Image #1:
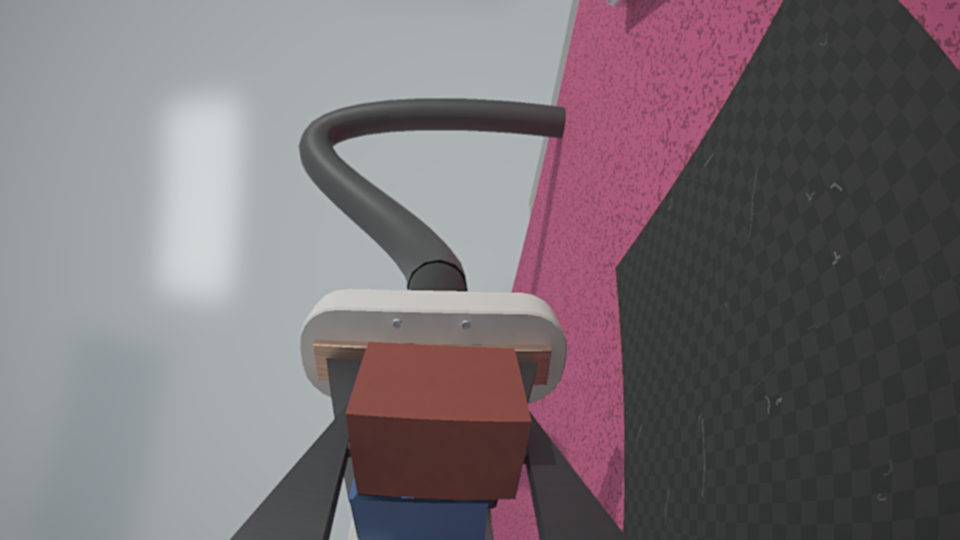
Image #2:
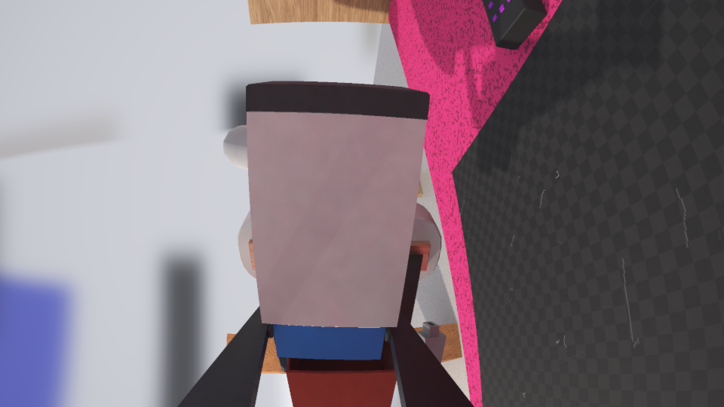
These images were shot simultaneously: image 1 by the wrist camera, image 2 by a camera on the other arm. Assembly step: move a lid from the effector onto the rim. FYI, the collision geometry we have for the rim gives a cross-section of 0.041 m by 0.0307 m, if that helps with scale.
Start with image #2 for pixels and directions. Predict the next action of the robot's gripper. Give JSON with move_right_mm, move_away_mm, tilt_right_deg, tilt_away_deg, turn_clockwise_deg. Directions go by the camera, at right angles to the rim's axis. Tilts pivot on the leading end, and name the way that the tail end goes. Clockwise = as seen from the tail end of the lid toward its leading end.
{"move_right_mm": -5.4, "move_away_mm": 0.2, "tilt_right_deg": -2, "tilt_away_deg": -3, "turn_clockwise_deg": 0}
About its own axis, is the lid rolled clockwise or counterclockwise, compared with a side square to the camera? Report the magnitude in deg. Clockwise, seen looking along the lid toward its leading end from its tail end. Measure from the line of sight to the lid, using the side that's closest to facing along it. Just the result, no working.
Clockwise, 1 degree
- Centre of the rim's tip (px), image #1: (420, 468)
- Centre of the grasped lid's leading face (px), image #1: (437, 456)
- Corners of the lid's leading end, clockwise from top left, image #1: (373, 417), (503, 422), (515, 500), (356, 493)
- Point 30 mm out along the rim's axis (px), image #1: (417, 391)
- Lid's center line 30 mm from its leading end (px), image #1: (439, 380)
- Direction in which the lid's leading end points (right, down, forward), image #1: [-0.07, 0.93, 0.37]
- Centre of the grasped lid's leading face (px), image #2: (341, 341)
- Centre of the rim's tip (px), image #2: (329, 333)
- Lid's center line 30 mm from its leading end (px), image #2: (341, 379)
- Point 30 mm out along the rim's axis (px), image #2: (328, 375)
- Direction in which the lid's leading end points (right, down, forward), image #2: [0.04, -0.90, -0.43]
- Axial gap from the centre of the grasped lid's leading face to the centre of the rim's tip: 5 mm
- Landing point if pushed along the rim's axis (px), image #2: (341, 334)
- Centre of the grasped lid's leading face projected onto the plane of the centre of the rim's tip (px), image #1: (437, 467)
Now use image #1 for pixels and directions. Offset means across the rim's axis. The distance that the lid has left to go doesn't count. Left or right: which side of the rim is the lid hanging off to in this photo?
right
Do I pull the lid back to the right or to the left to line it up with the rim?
left
